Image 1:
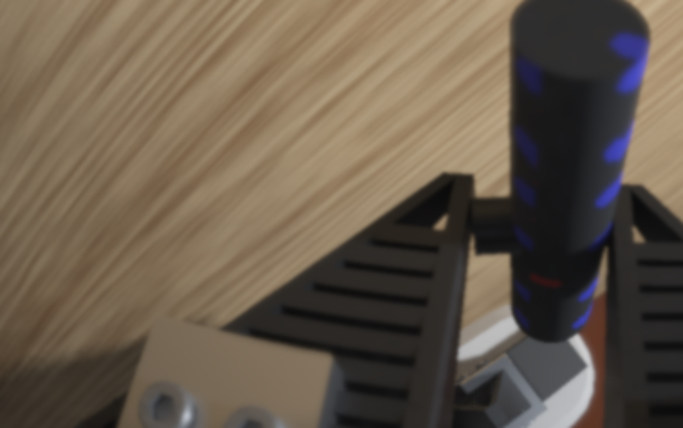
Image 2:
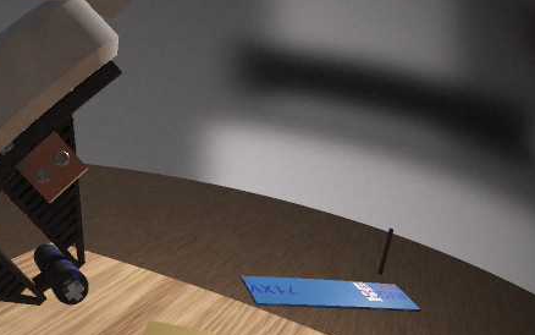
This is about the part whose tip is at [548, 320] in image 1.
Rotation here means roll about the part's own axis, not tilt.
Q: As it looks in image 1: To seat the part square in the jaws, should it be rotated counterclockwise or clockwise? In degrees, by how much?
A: 9 degrees clockwise

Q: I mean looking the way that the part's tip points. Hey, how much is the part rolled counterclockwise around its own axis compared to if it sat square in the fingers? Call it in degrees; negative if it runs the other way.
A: 9
